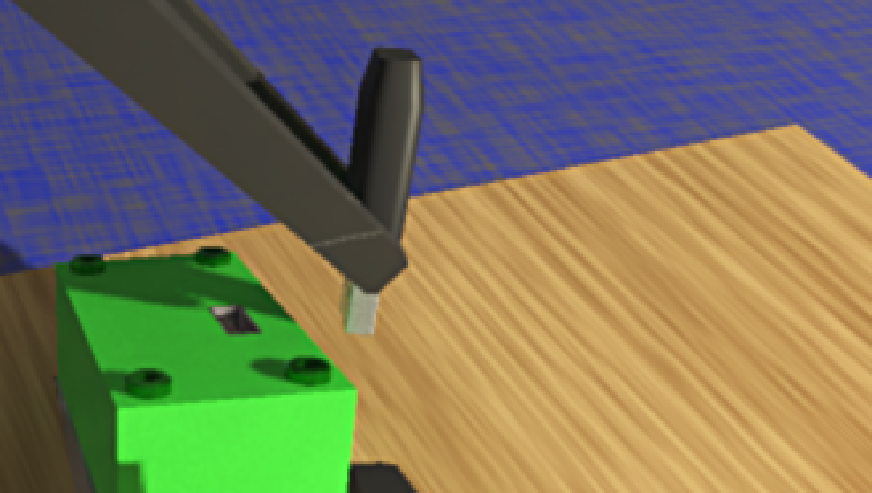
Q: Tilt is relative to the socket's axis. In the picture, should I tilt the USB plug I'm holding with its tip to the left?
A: No
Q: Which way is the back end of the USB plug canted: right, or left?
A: It's canted right.
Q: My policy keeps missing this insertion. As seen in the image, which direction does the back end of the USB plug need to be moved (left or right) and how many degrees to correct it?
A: Left, 3 degrees
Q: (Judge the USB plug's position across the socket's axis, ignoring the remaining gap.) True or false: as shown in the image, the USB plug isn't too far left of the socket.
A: True
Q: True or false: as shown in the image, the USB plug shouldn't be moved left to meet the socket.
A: False
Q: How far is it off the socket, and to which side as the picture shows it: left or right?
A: 20 mm to the right
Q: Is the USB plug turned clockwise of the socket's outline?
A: Yes.
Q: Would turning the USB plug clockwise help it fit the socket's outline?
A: No.
